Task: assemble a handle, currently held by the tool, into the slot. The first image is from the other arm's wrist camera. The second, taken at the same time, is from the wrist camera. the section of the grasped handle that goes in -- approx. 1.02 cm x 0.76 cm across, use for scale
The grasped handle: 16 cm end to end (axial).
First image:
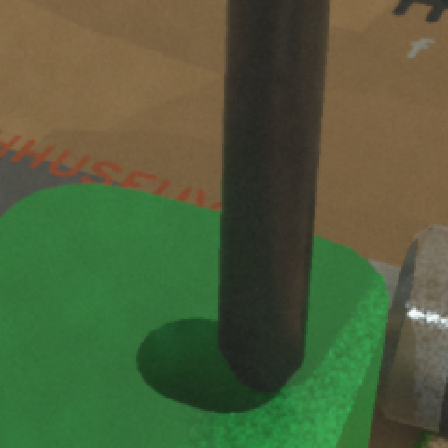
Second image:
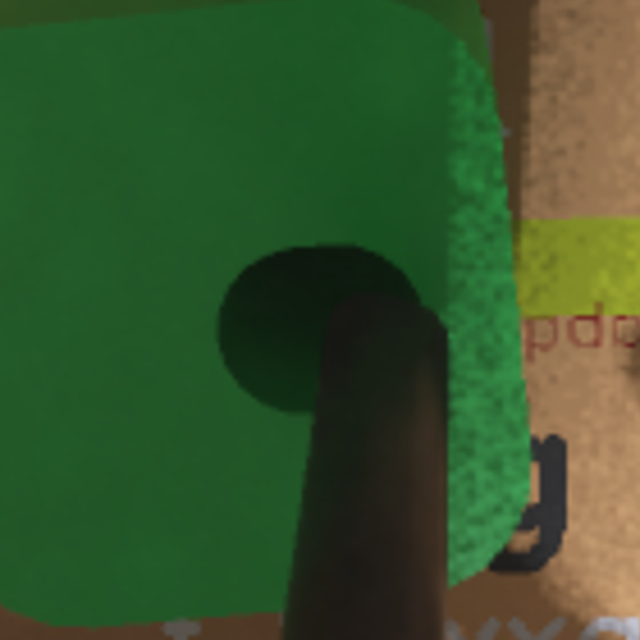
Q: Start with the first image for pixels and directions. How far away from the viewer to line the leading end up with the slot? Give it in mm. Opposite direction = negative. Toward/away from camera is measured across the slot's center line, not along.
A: 1.4
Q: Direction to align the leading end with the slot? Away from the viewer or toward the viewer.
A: away
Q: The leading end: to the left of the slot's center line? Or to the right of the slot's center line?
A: right
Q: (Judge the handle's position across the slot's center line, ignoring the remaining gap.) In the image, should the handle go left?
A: Yes
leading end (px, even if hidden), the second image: (388, 323)
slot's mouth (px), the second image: (321, 330)
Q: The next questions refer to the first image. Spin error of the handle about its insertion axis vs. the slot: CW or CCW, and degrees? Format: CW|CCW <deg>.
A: CW 22
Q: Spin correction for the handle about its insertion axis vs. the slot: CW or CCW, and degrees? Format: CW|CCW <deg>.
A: CCW 22
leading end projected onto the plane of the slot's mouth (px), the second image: (388, 322)
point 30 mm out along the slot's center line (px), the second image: (309, 474)
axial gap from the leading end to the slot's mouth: 0.2 mm
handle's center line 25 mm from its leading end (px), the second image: (379, 442)
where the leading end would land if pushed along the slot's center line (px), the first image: (259, 377)
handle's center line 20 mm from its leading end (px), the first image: (266, 234)
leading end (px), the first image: (259, 375)
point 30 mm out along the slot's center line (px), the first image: (224, 146)
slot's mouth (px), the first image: (211, 363)
